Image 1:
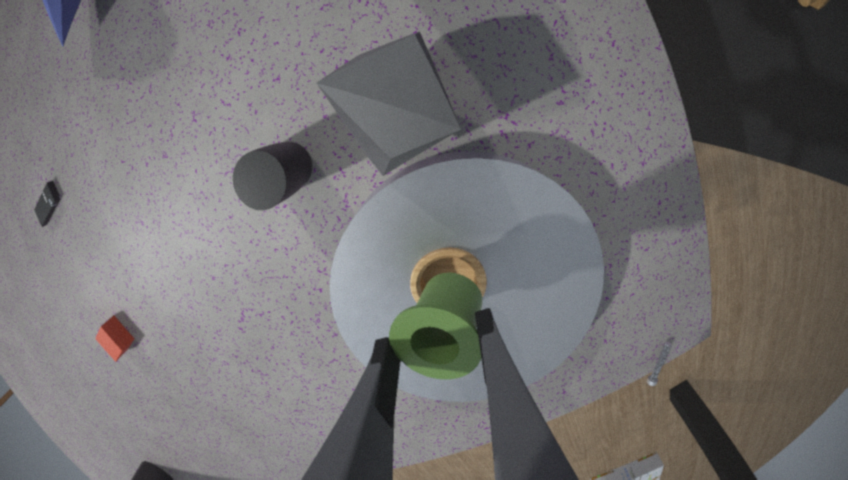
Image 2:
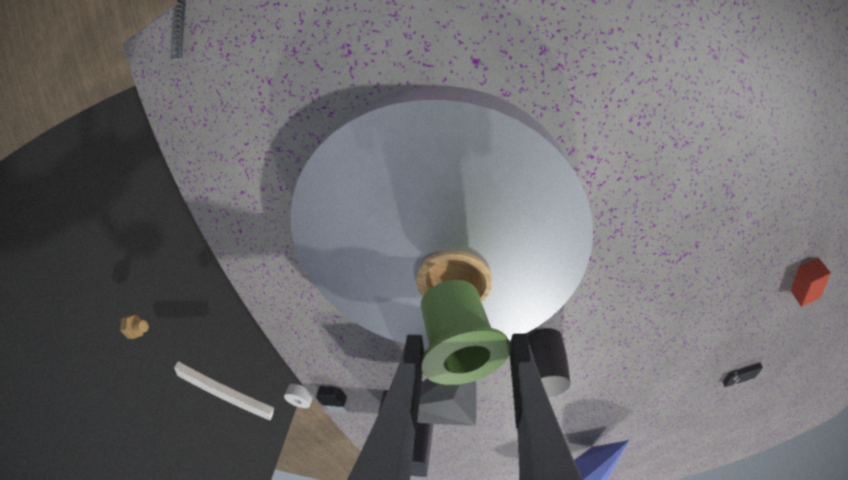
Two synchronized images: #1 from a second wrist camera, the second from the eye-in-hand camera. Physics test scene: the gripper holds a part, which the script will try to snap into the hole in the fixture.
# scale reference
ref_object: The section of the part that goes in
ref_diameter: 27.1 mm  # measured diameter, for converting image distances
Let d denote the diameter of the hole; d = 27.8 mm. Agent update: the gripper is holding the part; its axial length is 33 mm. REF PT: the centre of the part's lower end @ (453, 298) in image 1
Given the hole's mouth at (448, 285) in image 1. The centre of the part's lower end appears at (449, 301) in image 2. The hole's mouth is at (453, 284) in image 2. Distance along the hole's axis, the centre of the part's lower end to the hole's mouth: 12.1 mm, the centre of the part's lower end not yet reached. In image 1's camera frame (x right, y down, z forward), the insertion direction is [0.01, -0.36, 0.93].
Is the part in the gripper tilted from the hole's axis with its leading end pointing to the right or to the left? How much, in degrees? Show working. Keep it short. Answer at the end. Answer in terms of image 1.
Leading end at (453, 298)
30 mm back along its center line: (436, 341)
If it were straight, that would be at (458, 338)
The difference has a component of 22.0 px to the left
At about 2.62 px/mm, that's 22.0 / 2.62 = 8.4 mm
Its rear end leans asin(8.4 / 30) = 16° that way, so its leading end points to the right
Answer: 16° right

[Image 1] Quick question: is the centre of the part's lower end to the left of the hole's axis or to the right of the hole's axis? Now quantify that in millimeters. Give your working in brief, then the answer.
Leading end at (453, 298), hole at (448, 285)
Gap along the axis ≈ 12.1 mm
Pushed straight in, it lands at (451, 285)
Its miss has a component of 2.5 px to the right
Scale that way ≈ 2.07 px/mm
Offset = 2.5 / 2.07 = 1.2 mm
Answer: 1.2 mm right

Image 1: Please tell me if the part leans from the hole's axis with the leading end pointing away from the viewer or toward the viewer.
toward

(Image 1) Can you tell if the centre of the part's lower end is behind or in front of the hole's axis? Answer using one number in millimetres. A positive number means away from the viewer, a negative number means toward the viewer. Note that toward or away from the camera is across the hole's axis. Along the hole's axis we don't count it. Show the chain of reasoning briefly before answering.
Image 1: leading end at (453, 298), hole at (448, 285)
Image 2: leading end at (449, 301), hole at (453, 284)
Let g be the gap along the axis, d the offset away from image 1's camera, and s the offset to the right in image 1
s ≈ 1.2 mm
In image 1 it looks 6.1 mm out along the axis: 0.48 g + 0.88 d - 0.01 s = 6.1
In image 2 it looks 8.0 mm out along the axis: 0.69 g - 0.72 d - 0.09 s = 8.0
Solving: g = 12.1 mm, d = 0.3 mm
Answer: +0.3
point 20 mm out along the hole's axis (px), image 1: (451, 307)
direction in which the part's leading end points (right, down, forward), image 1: [0.28, -0.42, 0.86]
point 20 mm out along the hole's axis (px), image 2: (450, 315)
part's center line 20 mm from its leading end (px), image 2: (459, 335)
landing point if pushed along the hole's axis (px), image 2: (451, 283)

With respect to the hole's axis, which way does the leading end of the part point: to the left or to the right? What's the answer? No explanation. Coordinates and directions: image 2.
left

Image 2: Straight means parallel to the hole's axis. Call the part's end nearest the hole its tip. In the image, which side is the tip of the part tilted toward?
Left
